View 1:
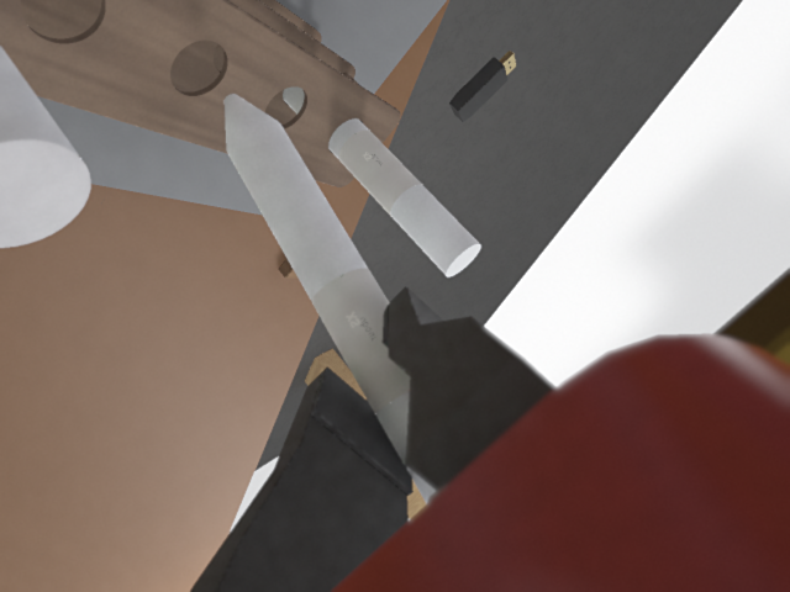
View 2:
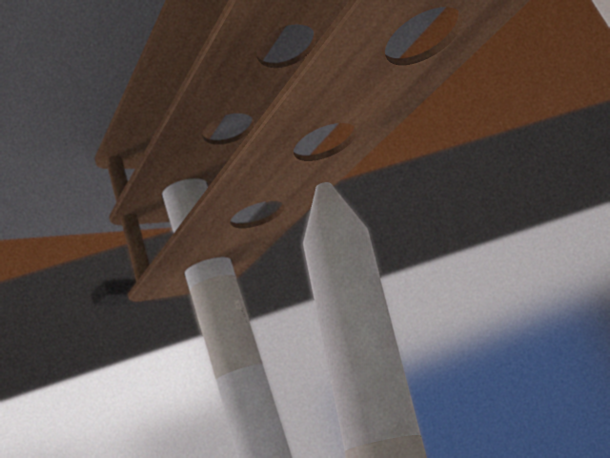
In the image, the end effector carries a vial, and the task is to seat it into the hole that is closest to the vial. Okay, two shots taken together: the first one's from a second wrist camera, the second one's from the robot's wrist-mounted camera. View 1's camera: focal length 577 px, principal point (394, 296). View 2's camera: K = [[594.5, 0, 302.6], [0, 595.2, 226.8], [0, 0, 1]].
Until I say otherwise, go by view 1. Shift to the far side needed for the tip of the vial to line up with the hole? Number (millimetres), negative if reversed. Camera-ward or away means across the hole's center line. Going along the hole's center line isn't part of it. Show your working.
View 1: leading end at (231, 99), hole at (199, 69)
View 2: leading end at (323, 186), hole at (325, 142)
Let g be the gap along the axis, d the offset away from view 1's camera, and s the offset to the right in view 1
s ≈ 0.8 mm
In view 1 it looks 8.7 mm out along the axis: 0.71 g + 0.71 d = 8.7
In view 2 it looks -3.7 mm across the axis (right is positive): -0.9 d + 0.44 s = -3.7
Solving: g = 7.8 mm, d = 4.5 mm
Answer: -4.5
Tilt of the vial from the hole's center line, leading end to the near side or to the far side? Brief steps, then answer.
If it were straight, the vial would be seen about 48° from end-on
It's seen about 52° from end-on
Its rear end leans 52 - 48 = 4° to the far side, so its leading end points to the near side
Answer: near side
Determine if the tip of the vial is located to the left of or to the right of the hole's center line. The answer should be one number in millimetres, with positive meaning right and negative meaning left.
+0.8
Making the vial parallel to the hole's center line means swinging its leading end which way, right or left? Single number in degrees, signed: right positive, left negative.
-9
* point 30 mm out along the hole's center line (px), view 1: (275, 155)
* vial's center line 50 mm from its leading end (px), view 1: (337, 280)
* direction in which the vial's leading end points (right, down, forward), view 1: [-0.51, -0.83, 0.24]
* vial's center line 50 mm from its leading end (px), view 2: (380, 434)
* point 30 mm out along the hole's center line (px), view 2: (378, 274)
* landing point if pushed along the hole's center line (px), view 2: (311, 154)
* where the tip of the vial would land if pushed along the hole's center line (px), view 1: (212, 78)
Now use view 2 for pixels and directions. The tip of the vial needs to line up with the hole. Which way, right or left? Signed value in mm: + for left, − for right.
-3.6
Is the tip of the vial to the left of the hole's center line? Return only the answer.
yes
